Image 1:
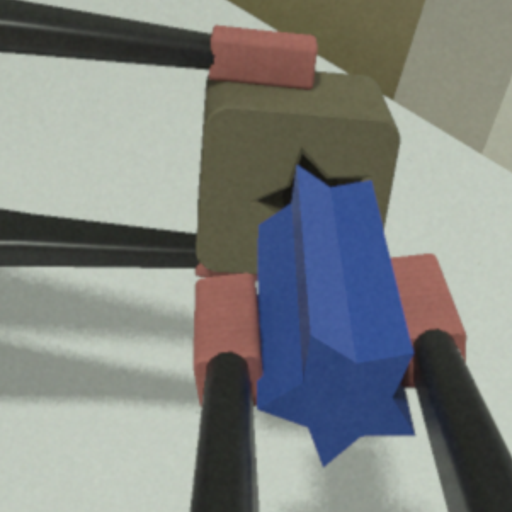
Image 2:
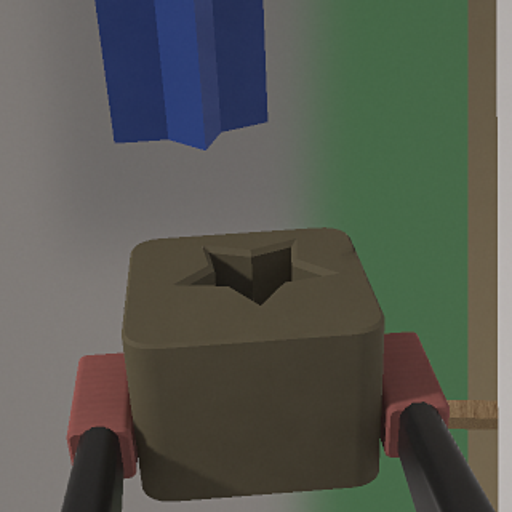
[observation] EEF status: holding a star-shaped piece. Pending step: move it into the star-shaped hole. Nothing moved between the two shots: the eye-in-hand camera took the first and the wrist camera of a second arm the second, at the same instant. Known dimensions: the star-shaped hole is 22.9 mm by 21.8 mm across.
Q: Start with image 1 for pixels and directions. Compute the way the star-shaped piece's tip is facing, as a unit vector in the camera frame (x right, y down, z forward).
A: [-0.03, -0.52, 0.85]
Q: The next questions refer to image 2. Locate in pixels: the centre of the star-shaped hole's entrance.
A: (253, 268)
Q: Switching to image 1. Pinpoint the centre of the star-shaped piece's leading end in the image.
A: (321, 219)
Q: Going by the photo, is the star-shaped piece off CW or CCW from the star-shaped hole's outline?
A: It's off 12° CCW.
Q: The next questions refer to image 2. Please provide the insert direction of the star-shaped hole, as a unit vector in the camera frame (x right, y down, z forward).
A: [0.05, 0.85, 0.53]
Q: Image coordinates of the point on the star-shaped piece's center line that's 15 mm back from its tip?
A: (177, 15)
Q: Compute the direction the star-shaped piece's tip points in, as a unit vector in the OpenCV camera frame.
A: [0.05, 0.82, 0.56]
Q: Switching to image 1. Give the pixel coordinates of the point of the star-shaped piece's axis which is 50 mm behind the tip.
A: (341, 376)
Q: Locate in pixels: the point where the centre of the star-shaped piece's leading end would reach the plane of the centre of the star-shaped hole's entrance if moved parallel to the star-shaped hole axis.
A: (310, 167)
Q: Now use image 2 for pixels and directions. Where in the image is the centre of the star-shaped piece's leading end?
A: (187, 125)
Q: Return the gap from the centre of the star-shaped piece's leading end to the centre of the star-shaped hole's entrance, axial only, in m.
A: 0.024 m
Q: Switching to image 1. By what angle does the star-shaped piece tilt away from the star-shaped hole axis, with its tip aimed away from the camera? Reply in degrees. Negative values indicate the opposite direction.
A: 1
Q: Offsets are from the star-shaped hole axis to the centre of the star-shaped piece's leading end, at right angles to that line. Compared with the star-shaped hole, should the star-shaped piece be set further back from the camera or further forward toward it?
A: Further back
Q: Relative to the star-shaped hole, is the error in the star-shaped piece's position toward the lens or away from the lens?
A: Toward the lens
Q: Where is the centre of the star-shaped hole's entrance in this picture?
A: (313, 206)
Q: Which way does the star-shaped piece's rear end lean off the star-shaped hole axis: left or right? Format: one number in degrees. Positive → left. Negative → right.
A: 2
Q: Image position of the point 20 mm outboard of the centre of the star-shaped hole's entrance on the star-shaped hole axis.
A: (322, 252)
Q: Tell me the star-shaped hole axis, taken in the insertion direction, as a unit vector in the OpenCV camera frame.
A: [-0.08, -0.53, 0.84]
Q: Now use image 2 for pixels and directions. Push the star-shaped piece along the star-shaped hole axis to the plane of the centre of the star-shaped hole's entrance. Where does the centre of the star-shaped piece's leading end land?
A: (199, 276)
